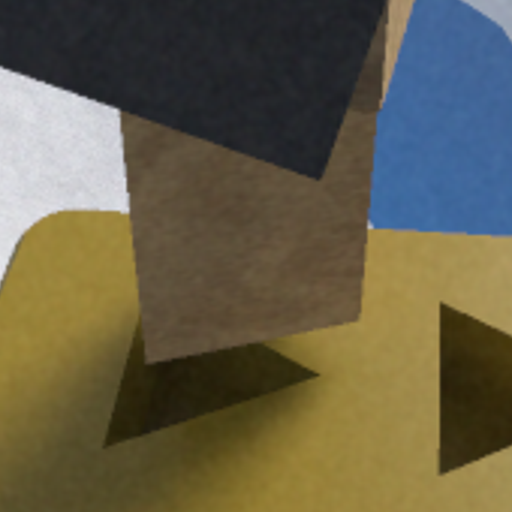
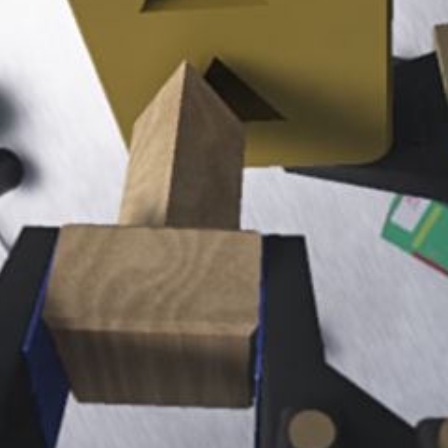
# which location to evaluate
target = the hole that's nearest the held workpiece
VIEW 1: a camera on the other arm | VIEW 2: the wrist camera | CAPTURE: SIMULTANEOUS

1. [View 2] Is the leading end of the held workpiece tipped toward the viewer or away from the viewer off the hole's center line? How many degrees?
Away, 1.2°
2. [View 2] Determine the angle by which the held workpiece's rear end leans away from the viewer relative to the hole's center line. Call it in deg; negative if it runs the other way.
-1.2
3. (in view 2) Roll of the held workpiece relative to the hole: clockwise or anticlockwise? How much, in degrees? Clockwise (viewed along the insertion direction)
Clockwise, 7.7°
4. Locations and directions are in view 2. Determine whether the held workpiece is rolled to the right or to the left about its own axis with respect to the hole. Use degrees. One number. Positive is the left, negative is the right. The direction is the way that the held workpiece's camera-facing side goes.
-7.7
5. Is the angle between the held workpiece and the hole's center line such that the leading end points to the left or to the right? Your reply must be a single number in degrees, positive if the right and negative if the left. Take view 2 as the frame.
0.3
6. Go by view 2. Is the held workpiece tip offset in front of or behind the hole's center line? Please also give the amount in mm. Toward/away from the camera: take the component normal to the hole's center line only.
In front, 2.5 mm
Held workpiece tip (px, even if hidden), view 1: (239, 305)
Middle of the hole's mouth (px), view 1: (190, 365)
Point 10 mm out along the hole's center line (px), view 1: (181, 284)
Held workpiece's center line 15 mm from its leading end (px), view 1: (236, 176)
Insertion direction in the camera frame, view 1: [0.00, 0.78, 0.63]
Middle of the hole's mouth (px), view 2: (225, 101)
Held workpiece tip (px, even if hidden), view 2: (189, 100)
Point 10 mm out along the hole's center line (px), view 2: (222, 149)
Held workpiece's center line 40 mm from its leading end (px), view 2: (162, 327)
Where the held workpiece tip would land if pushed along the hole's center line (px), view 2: (190, 89)
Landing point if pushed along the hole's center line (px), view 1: (240, 324)
